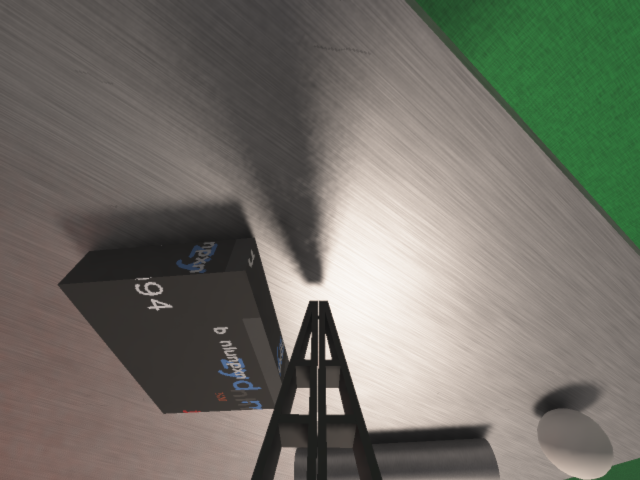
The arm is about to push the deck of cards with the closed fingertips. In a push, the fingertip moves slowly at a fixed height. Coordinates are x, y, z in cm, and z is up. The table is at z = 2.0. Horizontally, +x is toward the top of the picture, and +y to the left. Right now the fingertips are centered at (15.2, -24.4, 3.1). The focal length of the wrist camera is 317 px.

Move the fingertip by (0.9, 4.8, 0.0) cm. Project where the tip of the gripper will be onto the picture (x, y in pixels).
(202, 293)

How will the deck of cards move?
It slides, and turns counterclockwise by about 25° (seen from above).

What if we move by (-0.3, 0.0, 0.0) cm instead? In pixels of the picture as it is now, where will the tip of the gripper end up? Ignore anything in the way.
(318, 313)
